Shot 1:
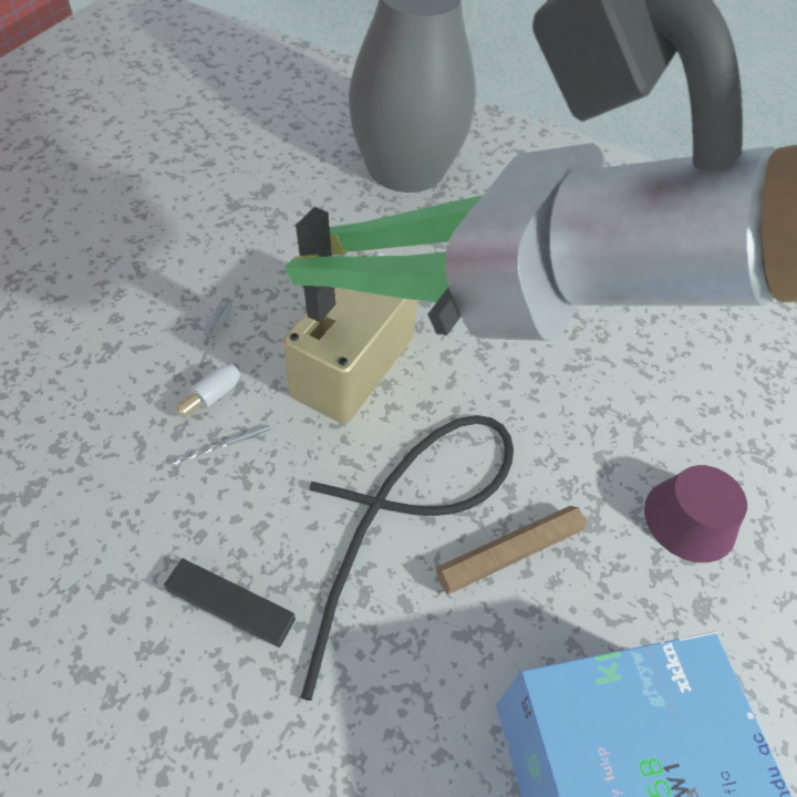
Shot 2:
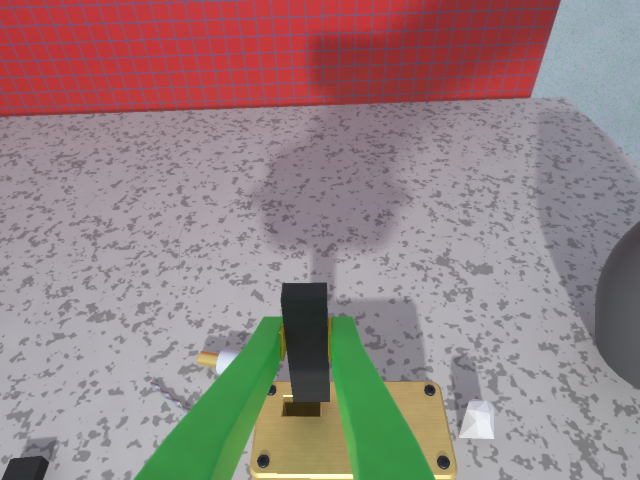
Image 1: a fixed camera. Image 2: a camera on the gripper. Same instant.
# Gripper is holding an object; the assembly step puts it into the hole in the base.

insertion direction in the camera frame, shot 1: [-0.05, 0.58, 0.81]

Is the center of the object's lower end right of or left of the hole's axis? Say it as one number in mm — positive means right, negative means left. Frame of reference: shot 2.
5

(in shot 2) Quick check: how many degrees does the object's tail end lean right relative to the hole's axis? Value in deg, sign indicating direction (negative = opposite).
0
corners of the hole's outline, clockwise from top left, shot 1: [321, 313], [335, 320], [318, 339], [304, 332]
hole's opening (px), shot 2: [301, 405]
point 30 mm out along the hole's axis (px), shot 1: [318, 286]
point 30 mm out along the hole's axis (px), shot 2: [297, 367]

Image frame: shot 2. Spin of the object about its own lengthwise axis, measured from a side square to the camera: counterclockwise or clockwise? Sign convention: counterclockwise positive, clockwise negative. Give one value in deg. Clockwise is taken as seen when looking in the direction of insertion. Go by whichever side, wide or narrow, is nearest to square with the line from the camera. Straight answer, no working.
-6
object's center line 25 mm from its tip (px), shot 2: [309, 358]
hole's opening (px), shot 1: [320, 326]
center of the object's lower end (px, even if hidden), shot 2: [311, 394]
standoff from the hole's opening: 6 mm
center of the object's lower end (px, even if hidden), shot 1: [321, 311]

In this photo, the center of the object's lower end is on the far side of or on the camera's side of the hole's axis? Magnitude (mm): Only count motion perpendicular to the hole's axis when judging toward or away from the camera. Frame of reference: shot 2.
1 mm to the far side
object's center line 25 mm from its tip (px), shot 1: [318, 277]
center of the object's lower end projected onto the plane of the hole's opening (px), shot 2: [312, 401]

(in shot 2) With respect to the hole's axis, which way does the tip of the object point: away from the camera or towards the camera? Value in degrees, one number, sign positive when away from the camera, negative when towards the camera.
-3

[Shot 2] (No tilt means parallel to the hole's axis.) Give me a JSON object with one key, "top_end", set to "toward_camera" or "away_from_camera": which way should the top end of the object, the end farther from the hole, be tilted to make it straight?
{"top_end": "toward_camera"}
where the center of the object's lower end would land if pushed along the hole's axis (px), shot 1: [322, 319]
